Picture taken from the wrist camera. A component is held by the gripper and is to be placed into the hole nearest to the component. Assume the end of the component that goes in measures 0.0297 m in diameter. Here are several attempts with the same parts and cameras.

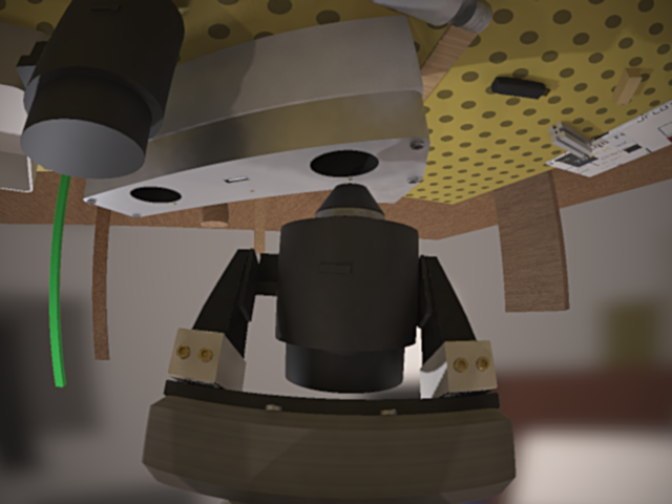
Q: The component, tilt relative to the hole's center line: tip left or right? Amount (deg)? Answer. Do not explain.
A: 5° right

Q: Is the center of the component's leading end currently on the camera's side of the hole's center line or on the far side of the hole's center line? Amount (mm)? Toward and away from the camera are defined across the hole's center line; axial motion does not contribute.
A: 0.0 mm

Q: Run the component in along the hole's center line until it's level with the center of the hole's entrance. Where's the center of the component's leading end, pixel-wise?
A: (349, 164)

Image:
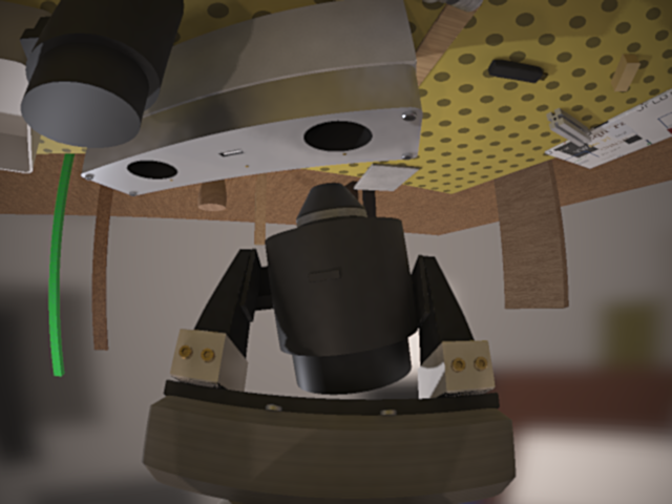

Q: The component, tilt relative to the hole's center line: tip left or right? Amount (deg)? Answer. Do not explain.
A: 7° left

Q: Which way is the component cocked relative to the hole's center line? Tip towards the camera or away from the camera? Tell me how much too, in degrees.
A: 2° towards

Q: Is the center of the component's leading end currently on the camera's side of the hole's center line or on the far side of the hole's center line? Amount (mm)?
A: 1.3 mm to the far side

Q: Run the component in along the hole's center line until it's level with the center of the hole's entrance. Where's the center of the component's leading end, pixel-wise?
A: (326, 139)

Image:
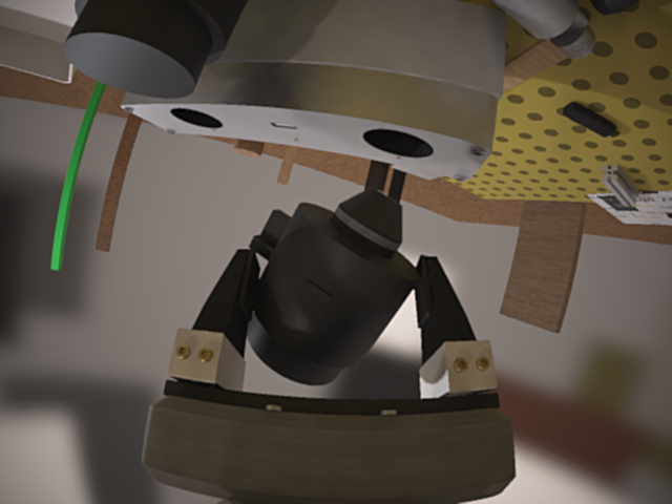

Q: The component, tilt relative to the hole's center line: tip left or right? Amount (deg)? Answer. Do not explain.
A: 18° right

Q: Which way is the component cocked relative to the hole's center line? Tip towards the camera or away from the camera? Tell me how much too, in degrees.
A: 12° towards

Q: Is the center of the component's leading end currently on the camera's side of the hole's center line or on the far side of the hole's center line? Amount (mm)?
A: 5.0 mm to the camera's side

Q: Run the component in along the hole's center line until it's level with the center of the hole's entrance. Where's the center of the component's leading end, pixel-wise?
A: (399, 140)

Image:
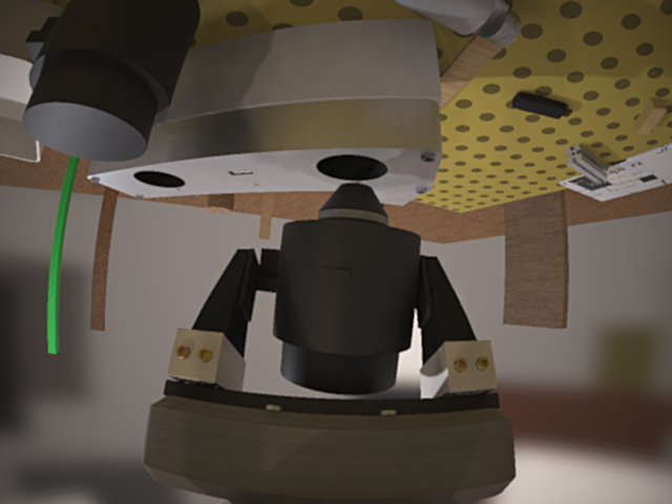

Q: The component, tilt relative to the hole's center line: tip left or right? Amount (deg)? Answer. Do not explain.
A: 2° right

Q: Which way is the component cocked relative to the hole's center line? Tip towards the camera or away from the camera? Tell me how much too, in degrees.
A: 2° towards

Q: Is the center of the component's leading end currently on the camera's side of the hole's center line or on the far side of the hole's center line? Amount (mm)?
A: 1.5 mm to the far side

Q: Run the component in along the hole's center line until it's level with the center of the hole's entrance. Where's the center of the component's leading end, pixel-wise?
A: (356, 170)

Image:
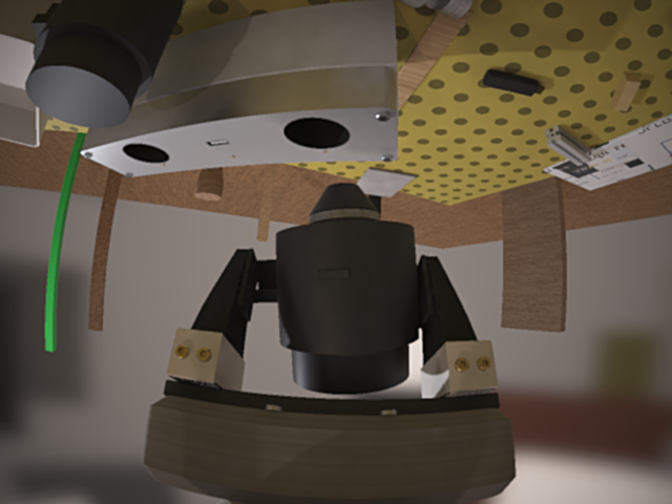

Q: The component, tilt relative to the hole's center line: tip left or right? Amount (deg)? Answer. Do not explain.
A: 7° left

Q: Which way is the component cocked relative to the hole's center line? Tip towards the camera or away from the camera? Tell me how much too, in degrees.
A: 2° towards

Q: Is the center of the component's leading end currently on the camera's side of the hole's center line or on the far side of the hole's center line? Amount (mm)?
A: 2.4 mm to the camera's side

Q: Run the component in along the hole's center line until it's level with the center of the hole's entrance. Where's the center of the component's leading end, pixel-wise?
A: (346, 134)

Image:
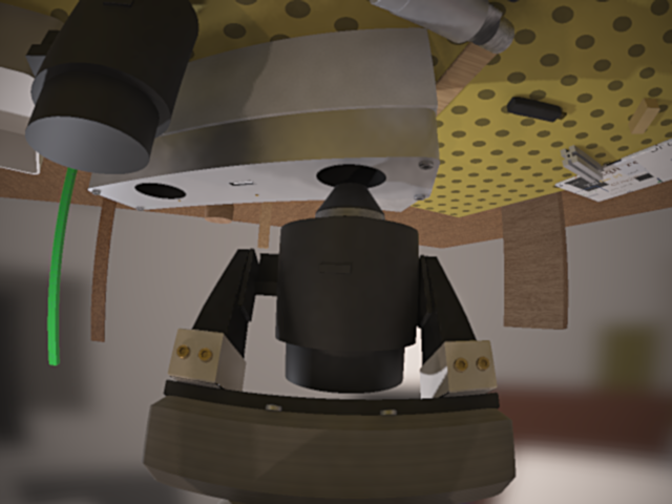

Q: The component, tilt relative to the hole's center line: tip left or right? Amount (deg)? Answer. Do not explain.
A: 0°

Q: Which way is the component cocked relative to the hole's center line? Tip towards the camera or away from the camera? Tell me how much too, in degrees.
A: 0°

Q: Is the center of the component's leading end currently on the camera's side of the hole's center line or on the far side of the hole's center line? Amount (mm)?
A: 0.0 mm

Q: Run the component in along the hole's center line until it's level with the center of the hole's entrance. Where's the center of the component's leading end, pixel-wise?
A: (351, 178)

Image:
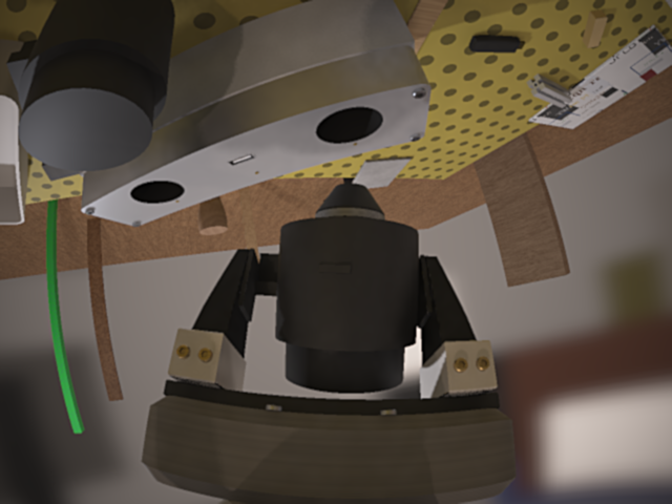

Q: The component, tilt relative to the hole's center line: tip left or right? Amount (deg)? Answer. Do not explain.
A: 14° right

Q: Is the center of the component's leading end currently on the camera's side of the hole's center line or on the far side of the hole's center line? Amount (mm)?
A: 4.9 mm to the far side

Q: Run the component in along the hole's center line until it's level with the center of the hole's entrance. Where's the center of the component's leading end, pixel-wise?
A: (337, 134)

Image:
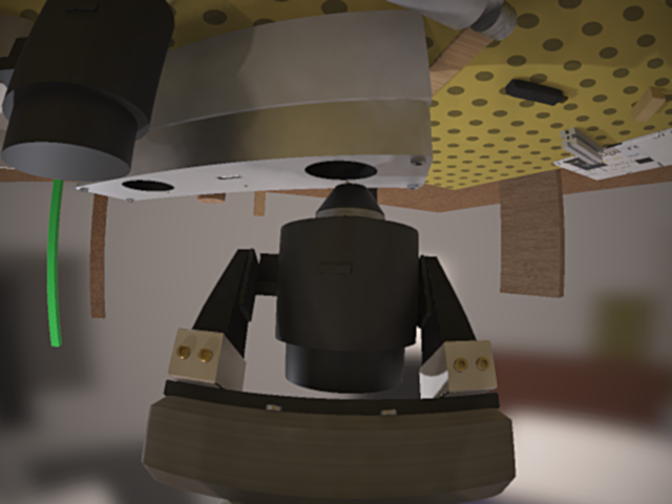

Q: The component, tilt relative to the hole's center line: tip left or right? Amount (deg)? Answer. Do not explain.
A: 1° right

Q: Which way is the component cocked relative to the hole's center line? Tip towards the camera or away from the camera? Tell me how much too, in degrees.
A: 6° away

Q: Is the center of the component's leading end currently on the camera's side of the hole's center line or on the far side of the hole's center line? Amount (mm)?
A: 4.8 mm to the far side

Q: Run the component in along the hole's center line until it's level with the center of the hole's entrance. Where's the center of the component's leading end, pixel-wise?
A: (351, 174)
